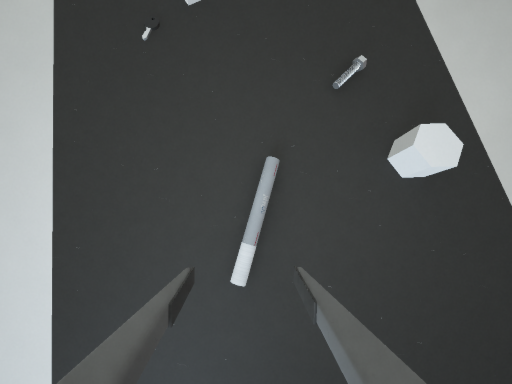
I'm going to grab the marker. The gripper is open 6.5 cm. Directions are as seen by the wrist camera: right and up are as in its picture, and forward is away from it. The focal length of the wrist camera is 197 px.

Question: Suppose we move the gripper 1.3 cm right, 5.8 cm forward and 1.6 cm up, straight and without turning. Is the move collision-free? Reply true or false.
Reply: true
